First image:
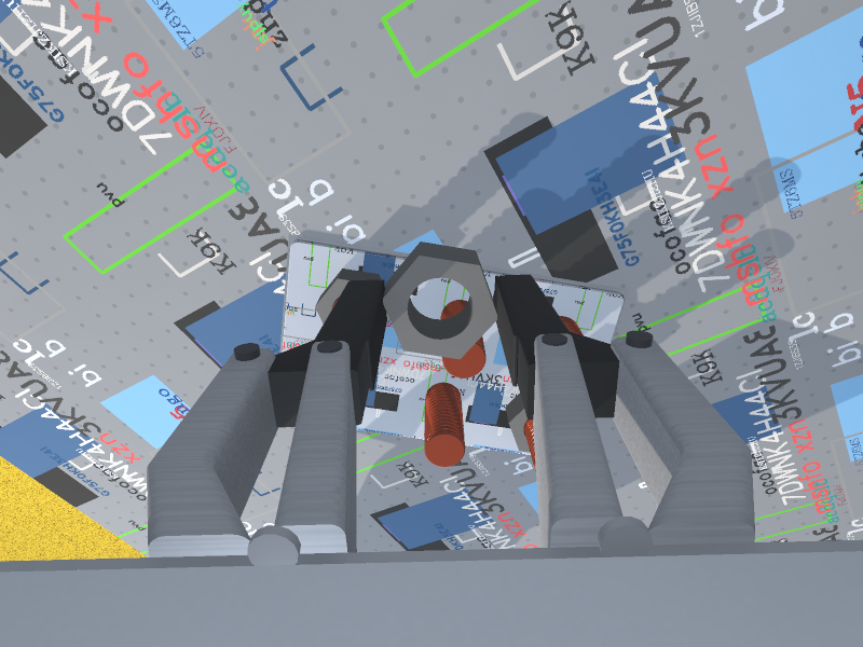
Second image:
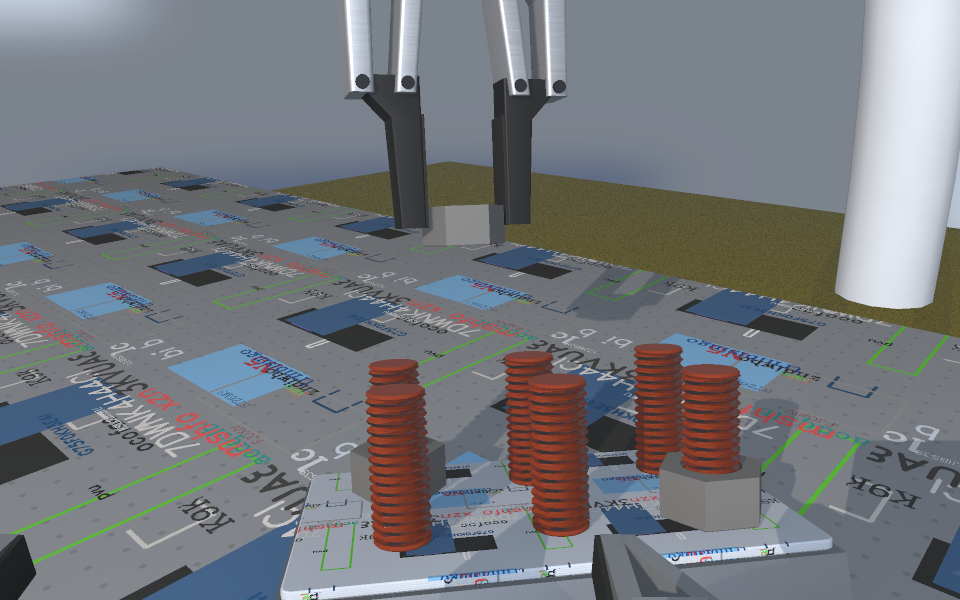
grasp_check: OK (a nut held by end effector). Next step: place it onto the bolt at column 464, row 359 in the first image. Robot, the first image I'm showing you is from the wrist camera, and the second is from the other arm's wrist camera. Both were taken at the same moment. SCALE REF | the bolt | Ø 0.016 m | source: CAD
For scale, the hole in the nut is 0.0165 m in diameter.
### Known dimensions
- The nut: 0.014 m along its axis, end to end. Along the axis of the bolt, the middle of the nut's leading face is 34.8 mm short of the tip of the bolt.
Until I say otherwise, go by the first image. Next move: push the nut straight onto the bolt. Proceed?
Not yet. Move the nut 6 mm to the right and 38 mm further from the camera. Then slide it straight on.
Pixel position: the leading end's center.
[439, 291]
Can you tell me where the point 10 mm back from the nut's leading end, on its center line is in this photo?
[440, 304]
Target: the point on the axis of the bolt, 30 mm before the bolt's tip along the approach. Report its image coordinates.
[469, 402]
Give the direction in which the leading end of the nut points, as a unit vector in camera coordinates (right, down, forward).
[0.01, -0.39, 0.92]
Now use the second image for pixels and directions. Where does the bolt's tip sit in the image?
[528, 354]
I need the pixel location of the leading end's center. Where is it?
[464, 244]
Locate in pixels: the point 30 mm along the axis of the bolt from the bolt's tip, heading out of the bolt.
[525, 260]
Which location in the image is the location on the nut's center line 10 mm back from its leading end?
[463, 216]
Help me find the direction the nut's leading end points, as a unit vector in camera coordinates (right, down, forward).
[0.04, 0.99, 0.10]
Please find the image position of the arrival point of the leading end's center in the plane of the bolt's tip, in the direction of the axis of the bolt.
[468, 341]
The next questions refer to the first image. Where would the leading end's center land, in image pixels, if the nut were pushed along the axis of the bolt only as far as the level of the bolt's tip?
[438, 255]
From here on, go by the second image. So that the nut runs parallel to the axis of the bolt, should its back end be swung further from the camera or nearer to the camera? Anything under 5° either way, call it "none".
none
